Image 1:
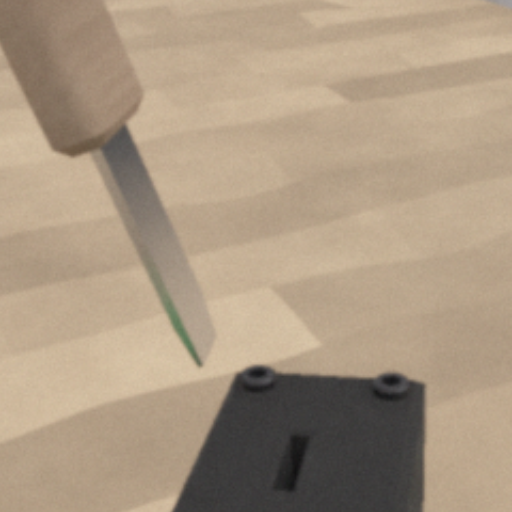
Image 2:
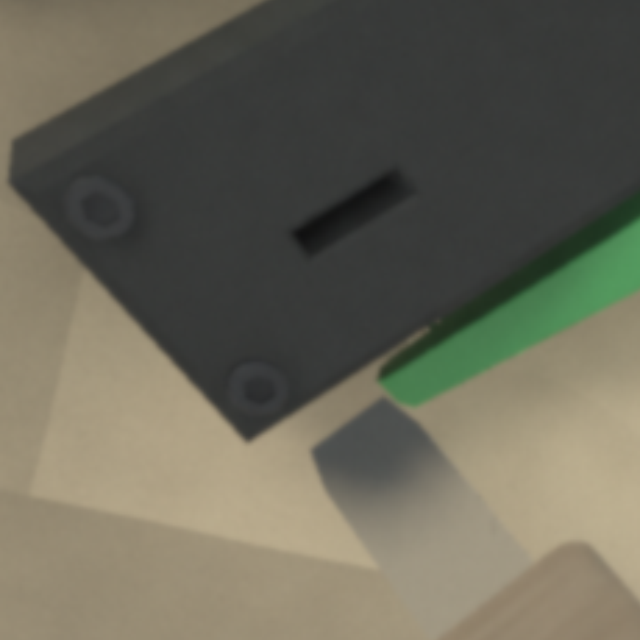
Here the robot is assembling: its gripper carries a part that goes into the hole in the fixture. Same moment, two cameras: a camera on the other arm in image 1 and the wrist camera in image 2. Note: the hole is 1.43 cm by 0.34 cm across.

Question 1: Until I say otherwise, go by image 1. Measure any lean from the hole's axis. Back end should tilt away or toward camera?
toward

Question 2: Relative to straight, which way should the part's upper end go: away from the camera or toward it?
Its upper end should go toward the camera.

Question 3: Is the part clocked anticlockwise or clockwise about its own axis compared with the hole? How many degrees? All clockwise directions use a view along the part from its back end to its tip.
Anticlockwise, 4°

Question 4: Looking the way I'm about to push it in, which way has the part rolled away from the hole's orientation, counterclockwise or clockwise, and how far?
Counterclockwise, 4°.

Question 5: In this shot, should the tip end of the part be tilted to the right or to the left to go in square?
It should be tilted to the left.

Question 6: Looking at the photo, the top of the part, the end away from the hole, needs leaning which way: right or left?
right

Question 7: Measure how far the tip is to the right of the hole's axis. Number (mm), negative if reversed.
-11.5

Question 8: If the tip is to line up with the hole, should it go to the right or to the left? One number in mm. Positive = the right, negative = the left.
11.5

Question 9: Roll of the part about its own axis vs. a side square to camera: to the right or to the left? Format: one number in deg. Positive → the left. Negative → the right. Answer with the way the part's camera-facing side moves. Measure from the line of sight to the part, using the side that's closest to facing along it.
23

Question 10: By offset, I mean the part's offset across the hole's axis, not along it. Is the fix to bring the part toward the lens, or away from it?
Toward the lens, 19.7 mm.

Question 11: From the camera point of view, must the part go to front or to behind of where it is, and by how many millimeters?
To front, 19.7 mm
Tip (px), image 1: (207, 351)
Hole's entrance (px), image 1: (291, 459)
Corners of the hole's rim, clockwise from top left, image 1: (289, 431), (310, 433), (293, 489), (270, 487)
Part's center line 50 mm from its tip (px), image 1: (69, 54)
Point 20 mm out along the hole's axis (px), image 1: (283, 346)
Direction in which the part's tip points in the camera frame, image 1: [0.33, 0.83, 0.45]
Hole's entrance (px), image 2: (355, 213)
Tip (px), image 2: (349, 424)
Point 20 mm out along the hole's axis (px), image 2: (393, 242)
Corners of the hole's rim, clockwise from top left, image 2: (291, 233), (398, 168), (416, 194), (311, 259)
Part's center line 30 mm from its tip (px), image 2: (460, 570)
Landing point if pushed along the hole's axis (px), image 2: (334, 404)
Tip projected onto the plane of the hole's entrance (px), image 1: (213, 397)

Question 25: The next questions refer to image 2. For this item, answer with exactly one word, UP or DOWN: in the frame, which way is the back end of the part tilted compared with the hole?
DOWN

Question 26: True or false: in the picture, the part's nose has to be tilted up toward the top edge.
False

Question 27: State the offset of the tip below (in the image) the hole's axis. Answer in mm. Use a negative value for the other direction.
21.6
